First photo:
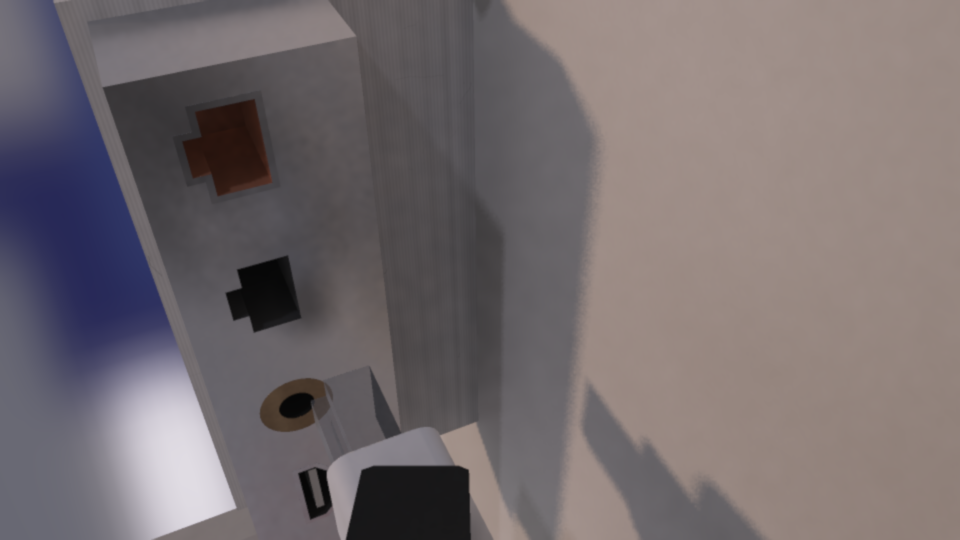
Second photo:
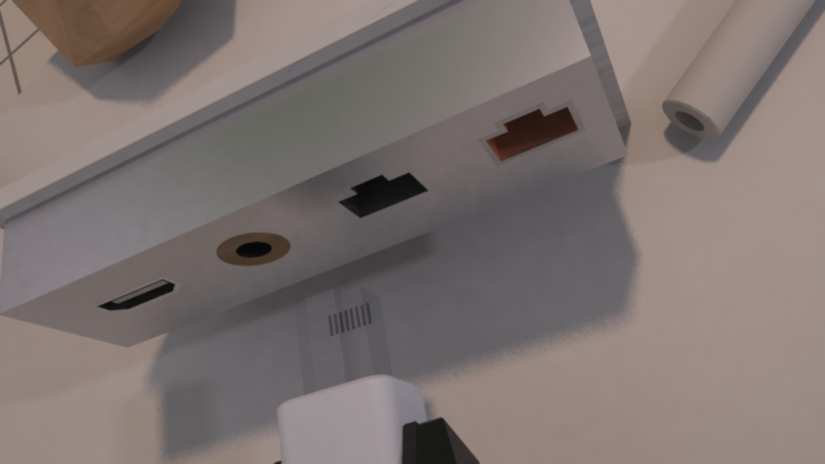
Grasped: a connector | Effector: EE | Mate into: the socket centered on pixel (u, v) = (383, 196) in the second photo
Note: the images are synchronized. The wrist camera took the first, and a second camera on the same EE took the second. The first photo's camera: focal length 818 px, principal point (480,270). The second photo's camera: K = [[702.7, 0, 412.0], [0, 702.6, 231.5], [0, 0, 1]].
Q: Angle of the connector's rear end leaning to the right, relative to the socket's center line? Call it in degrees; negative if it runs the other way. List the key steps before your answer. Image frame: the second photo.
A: Leading end at (337,301)
20 mm back along its center line: (354,429)
If it were straight, that would be at (357,428)
The difference has a component of 2.7 px to the left
At about 6.98 px/mm, that's 2.7 / 6.98 = 0.4 mm
Its rear end leans asin(0.4 / 20) = 1° that way, so its leading end points to the right
Answer: -1
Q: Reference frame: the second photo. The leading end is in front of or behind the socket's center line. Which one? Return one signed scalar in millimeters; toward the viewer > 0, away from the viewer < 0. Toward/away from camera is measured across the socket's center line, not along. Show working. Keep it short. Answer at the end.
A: The second photo: leading end at (337,301), socket at (383,196)
The first photo: leading end at (350,398), socket at (270,295)
Let g be the gap along the axis, d the offset away from the second photo's camera, and s the offset to the right in the second photo
s ≈ -9.7 mm
In the second photo it looks 14.7 mm out along the axis: 0.87 g + 0.49 d + 0.03 s = 14.7
In the first photo it looks 5.0 mm across the axis (right is positive): 0.86 d + 0.51 s = 5.0
Solving: g = 10.7 mm, d = 11.6 mm
Answer: -11.6
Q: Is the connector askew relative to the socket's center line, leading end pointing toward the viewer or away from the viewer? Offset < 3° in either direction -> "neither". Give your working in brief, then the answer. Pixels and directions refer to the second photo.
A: Leading end at (337,301)
20 mm back along its center line: (354,429)
If it were straight, that would be at (357,428)
The difference has a component of 0.3 px away from the viewer
At about 1.46 px/mm, that's 0.3 / 1.46 = 0.2 mm
Its rear end leans asin(0.2 / 20) = 1° that way, so its leading end points toward the viewer
Answer: neither
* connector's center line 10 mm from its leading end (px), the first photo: (373,451)
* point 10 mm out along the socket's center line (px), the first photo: (289,342)
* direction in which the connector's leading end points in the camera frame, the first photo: [-0.42, -0.61, 0.67]
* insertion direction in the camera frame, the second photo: [-0.19, -0.88, 0.44]
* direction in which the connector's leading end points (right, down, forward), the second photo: [-0.17, -0.88, 0.43]
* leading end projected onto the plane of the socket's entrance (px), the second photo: (328,241)
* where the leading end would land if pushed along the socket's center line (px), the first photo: (328,348)
